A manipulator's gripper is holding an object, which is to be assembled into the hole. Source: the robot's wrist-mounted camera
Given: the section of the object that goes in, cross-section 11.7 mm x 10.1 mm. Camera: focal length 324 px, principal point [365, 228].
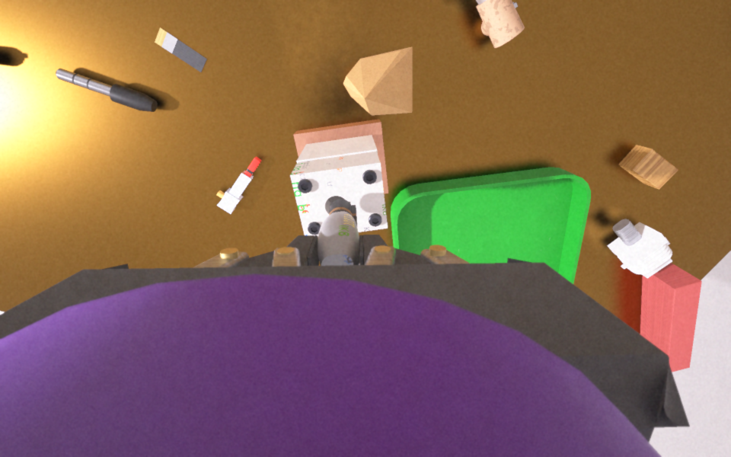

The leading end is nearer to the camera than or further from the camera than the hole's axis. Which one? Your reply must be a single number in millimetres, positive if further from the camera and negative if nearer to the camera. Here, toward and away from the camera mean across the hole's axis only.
-1.7
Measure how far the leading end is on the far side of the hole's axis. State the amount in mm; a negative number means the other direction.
-1.7
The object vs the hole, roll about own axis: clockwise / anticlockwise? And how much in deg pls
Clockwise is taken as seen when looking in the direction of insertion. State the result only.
0°
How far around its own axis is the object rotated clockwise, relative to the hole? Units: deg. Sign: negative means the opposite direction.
0
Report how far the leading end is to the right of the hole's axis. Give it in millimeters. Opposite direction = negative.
2.3
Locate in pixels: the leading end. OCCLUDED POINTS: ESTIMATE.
[341, 209]
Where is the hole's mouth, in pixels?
[336, 206]
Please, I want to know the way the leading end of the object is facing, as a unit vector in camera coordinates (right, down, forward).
[-0.05, -0.44, 0.90]
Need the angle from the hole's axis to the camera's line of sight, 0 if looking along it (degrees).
22°
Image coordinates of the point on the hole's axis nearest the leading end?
[335, 212]
